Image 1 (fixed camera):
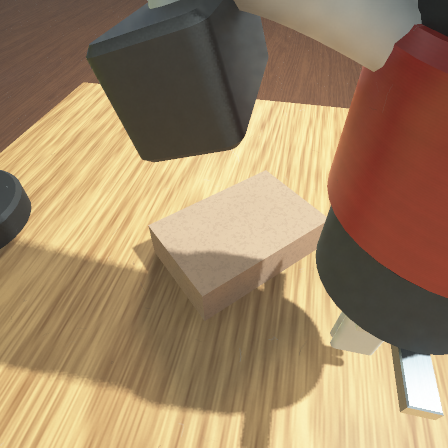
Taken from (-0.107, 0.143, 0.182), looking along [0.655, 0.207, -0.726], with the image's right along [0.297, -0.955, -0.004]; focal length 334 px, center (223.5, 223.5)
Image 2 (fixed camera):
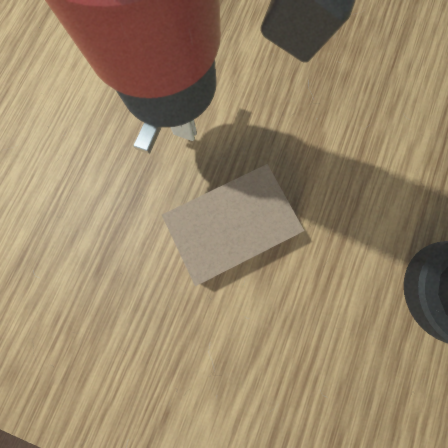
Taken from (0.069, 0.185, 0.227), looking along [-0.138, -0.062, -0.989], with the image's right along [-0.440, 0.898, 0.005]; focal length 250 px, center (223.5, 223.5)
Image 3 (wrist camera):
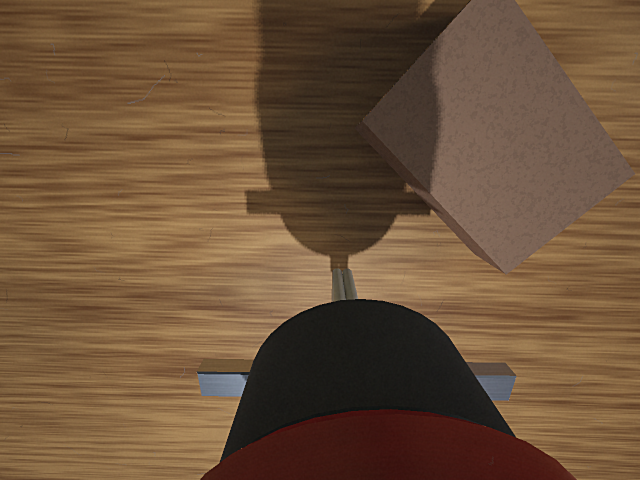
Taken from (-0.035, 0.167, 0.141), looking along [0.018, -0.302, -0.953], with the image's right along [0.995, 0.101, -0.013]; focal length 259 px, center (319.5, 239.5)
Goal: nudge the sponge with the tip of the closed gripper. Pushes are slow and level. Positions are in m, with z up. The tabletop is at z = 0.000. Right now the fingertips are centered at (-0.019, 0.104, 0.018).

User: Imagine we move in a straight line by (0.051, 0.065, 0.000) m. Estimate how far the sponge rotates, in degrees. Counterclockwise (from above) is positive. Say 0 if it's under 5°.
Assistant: 0

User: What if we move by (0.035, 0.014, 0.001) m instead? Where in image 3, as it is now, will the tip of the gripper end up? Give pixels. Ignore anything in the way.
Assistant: (413, 268)

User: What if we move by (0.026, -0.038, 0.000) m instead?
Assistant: (378, 348)

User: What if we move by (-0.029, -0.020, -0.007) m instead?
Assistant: (286, 304)

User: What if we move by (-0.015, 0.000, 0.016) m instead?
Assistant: (310, 298)
